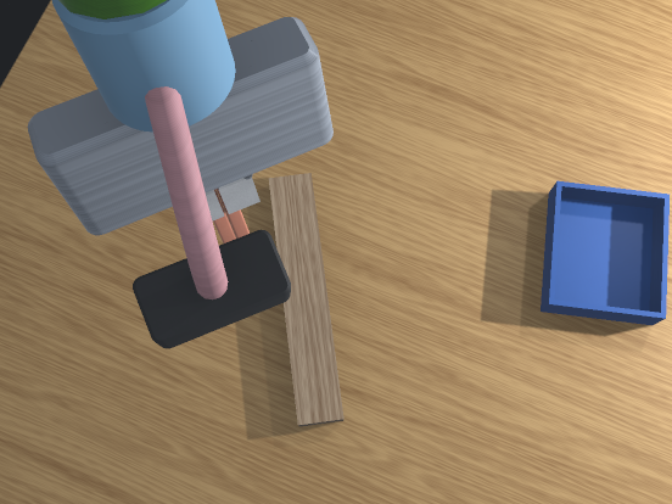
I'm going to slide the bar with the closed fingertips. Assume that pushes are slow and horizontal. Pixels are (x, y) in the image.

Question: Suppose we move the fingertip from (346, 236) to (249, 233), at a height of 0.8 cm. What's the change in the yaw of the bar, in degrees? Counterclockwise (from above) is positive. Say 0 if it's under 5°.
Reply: 31
